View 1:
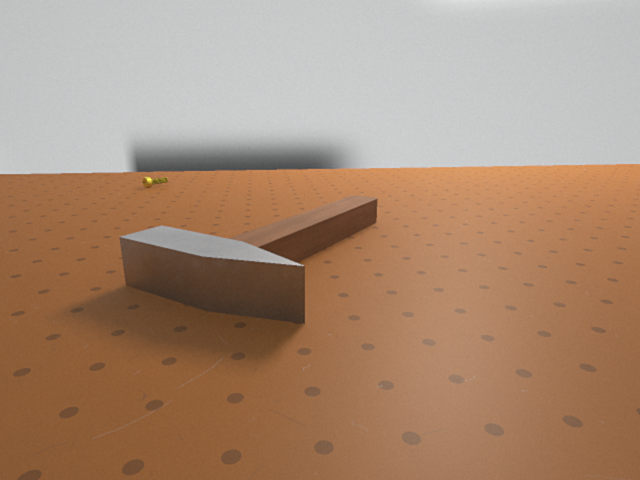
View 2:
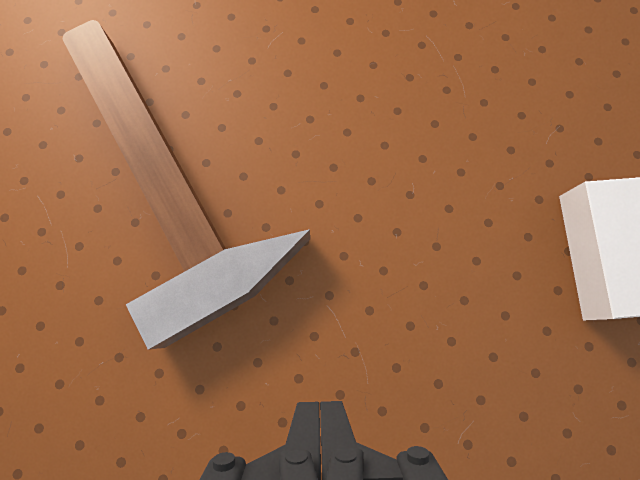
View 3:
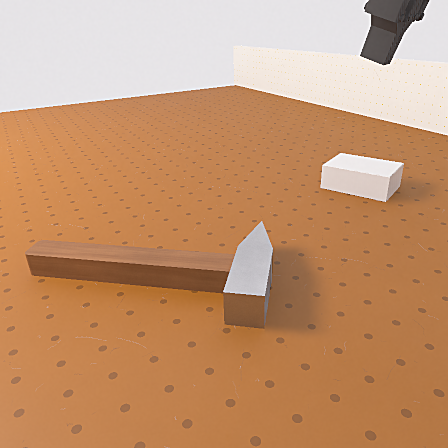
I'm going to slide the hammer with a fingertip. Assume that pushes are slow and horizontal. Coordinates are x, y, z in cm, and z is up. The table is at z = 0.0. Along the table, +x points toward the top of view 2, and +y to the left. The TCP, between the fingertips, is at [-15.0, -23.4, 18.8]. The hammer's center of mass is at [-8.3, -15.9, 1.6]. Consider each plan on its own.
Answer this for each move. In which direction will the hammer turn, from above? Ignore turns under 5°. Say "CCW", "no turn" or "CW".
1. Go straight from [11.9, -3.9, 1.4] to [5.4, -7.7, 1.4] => no turn
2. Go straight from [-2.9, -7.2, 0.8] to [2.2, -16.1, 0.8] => CW
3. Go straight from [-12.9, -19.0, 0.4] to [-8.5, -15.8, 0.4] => no turn
